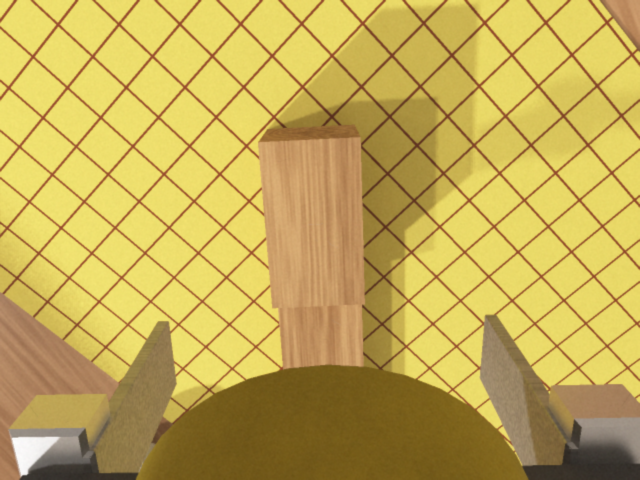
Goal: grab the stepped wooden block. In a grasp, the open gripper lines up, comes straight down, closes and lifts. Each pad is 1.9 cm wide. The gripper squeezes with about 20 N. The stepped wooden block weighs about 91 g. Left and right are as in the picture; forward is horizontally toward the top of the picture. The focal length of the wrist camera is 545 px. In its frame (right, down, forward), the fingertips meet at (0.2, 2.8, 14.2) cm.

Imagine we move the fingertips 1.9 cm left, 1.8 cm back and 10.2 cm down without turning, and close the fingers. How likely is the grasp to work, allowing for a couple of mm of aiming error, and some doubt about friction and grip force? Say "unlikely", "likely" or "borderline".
likely

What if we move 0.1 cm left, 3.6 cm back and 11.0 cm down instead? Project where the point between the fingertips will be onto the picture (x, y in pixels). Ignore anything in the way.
(321, 297)

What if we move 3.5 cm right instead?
(461, 349)

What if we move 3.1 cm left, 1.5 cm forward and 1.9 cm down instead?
(216, 269)

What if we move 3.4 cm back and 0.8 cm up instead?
(326, 475)
